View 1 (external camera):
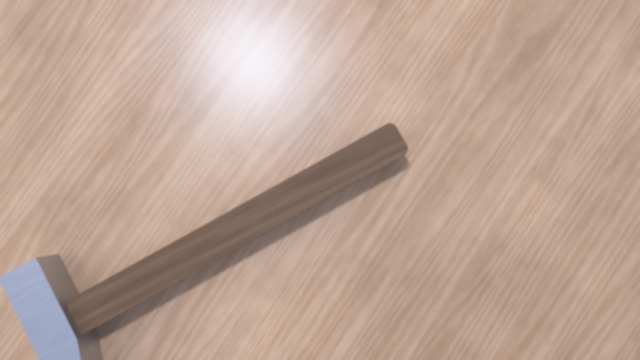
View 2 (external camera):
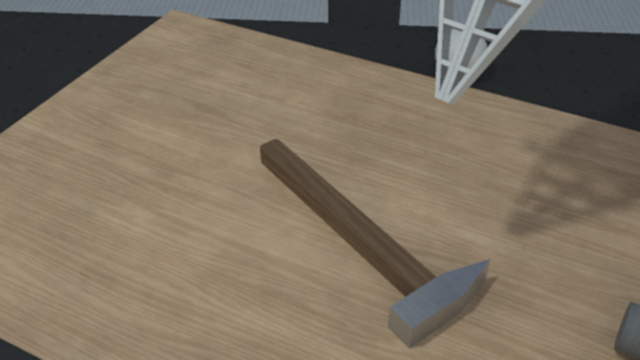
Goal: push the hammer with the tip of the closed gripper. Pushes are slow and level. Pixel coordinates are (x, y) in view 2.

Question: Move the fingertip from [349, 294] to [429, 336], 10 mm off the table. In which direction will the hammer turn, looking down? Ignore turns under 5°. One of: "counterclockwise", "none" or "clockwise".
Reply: counterclockwise
